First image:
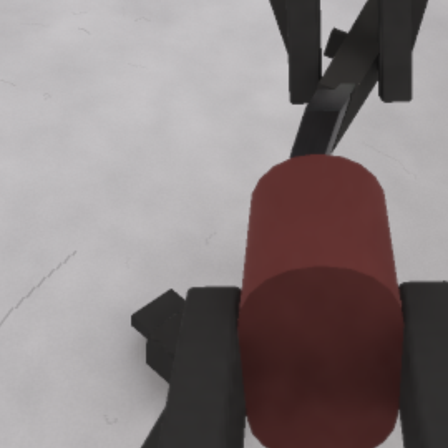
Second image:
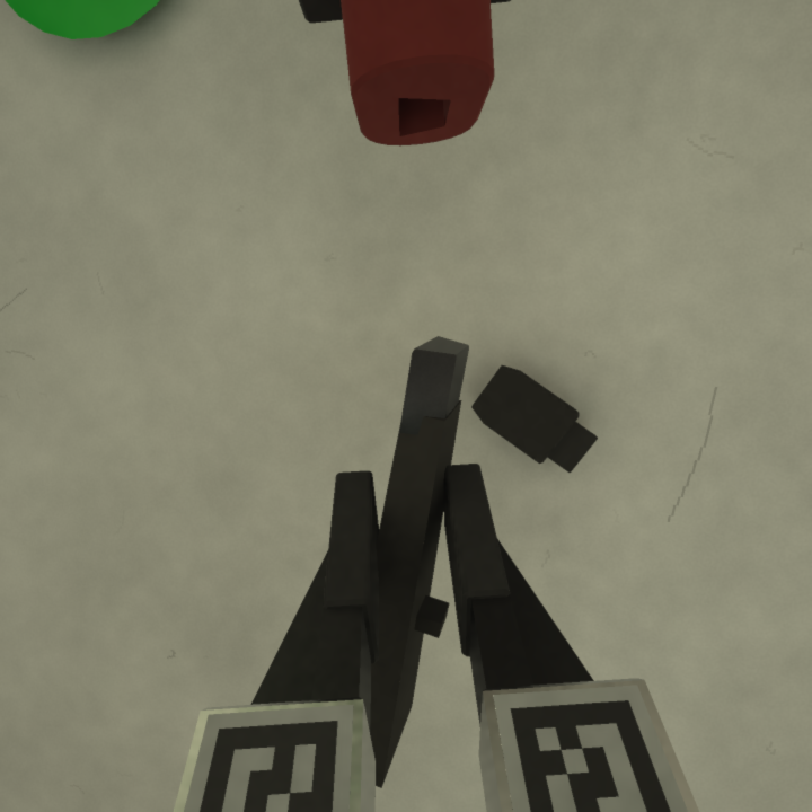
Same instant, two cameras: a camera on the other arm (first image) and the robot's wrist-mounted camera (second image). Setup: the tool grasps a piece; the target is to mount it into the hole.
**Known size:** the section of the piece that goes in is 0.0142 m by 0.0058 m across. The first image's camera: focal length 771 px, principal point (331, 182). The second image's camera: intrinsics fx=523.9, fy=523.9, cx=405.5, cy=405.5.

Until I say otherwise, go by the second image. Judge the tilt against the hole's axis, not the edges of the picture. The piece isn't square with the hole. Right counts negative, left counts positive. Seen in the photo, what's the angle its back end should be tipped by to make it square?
-14.8°

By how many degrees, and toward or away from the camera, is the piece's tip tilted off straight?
5.8 degrees, toward the camera.

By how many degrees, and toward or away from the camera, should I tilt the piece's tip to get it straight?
5.8 degrees, away from the camera.
